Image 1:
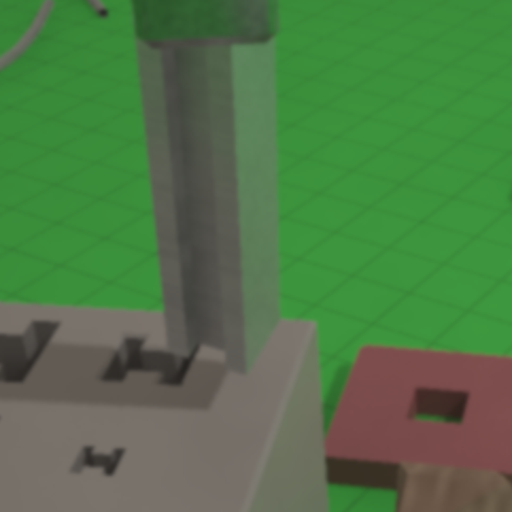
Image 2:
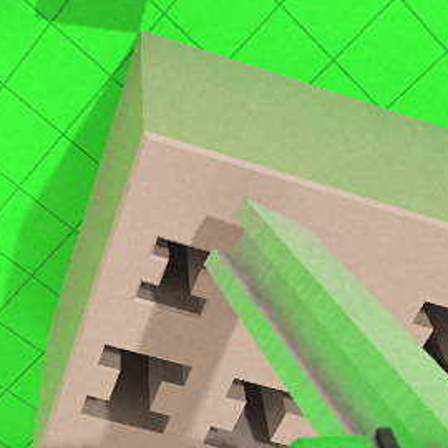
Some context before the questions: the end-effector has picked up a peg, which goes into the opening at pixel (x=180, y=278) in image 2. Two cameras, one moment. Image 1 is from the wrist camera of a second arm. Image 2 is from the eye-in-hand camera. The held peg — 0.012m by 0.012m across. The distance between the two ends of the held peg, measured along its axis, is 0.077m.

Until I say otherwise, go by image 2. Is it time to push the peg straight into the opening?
No. Tilt the peg's back end 13° left, pivoting on its tip. Twist it 11° counterclockwise, as seen from its back end. Shift the peg 12.8 mm left and 9.0 mm to the far side. Then slide it straight in.
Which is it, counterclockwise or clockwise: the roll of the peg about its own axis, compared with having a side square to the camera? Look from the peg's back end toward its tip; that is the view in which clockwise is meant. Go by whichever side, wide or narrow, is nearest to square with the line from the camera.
counterclockwise
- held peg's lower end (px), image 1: [224, 337]
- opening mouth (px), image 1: [151, 358]
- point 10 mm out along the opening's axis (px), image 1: [142, 302]
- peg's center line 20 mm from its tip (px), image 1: [218, 231]
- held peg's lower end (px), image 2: [253, 244]
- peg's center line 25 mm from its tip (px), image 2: [316, 322]
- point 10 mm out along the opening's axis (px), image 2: [182, 308]
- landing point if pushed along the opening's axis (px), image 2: [247, 218]
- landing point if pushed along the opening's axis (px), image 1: [230, 389]
